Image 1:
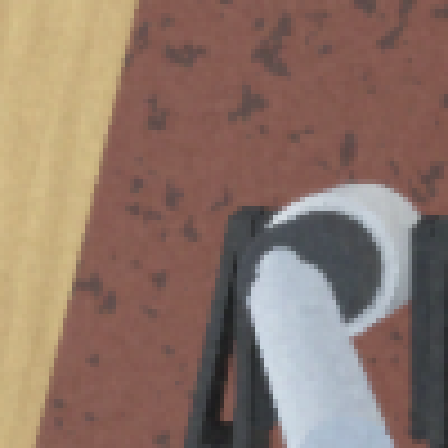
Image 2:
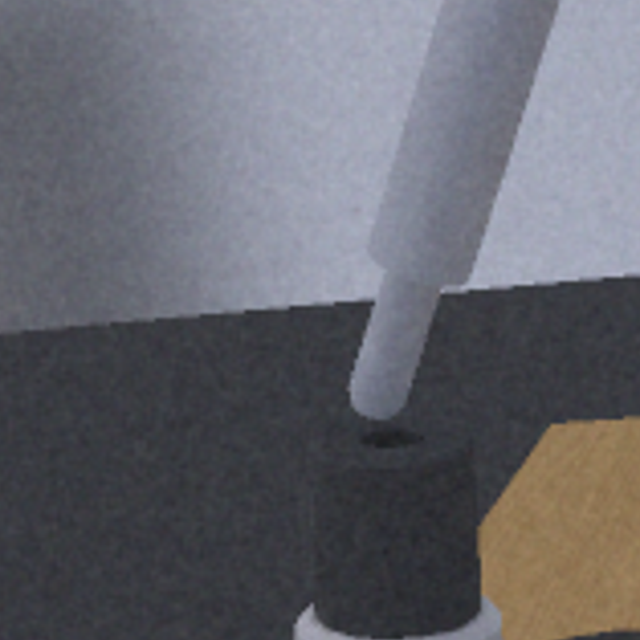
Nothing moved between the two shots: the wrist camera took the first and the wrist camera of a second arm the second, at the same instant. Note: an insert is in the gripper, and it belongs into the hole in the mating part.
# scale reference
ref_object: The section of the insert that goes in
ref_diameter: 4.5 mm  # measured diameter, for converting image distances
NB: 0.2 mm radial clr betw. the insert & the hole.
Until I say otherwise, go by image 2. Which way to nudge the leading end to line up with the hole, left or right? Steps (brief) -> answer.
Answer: Leading end at [372, 409], hole at [391, 438]
Gap along the axis ≈ 1.9 mm
Pushed straight in, it lands at [373, 433]
Its miss has a component of 17.5 px left
Scale that way ≈ 13.21 px/mm
Offset = 17.5 / 13.21 = 1.3 mm
Final answer: Right
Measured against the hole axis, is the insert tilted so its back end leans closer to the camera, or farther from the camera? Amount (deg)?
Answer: 11 degrees closer
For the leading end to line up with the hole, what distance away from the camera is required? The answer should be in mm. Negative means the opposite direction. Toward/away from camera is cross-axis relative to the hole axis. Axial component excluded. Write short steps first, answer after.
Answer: Image 2: leading end at [372, 409], hole at [391, 438]
Image 1: leading end at [279, 266], hole at [296, 282]
Let g be the gap along the axis, d the offset away from image 2's camera, and s the offset to the right in image 2
s ≈ -1.3 mm
In image 2 it looks 2.3 mm out along the axis: 0.96 g + 0.27 d = 2.3
In image 1 it looks -2.2 mm across the axis (down is positive): -0.91 d + 0.41 s = -2.2
Solving: g = 1.9 mm, d = 1.8 mm
Final answer: -1.8
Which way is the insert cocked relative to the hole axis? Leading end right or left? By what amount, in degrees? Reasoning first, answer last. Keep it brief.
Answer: Leading end at [372, 409]
30 mm back along its center line: [487, 43]
If it were straight, that would be at [356, 15]
The difference has a component of 128.2 px right
At about 13.74 px/mm, that's 128.2 / 13.74 = 9.3 mm
Its back end leans asin(9.3 / 30) = 18° that way, so its leading end points left
Final answer: 18 degrees left
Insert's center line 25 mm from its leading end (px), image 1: [303, 339]
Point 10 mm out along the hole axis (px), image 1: [273, 293]
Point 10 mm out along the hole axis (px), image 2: [386, 309]
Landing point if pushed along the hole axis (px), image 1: [283, 264]
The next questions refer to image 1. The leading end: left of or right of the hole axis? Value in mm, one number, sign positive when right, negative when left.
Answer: -1.4
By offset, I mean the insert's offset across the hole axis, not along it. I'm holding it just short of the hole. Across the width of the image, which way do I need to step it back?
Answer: To the right.
